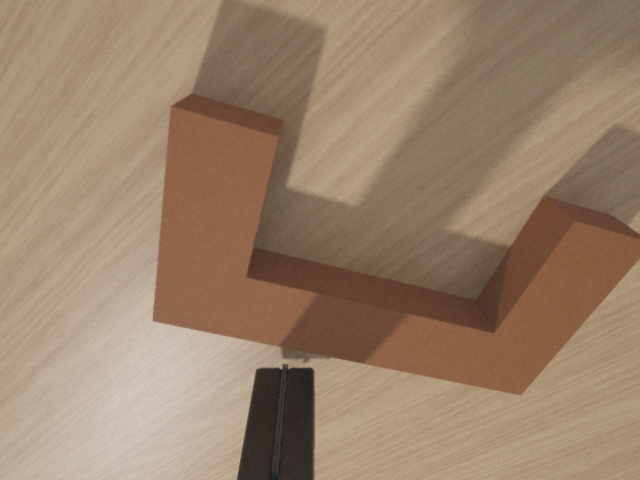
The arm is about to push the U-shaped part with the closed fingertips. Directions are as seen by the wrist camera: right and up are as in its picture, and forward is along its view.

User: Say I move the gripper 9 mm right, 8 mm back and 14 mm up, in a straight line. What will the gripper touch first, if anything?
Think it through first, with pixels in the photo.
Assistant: Path of the gripper's tip: (286, 383) to (317, 345)
Height above the table: 8 mm to 8 mm
After 12 mm, a finger hits the U-shaped part at (331, 355).
Answer: The U-shaped part

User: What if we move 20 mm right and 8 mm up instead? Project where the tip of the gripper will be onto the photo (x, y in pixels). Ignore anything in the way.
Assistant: (353, 355)
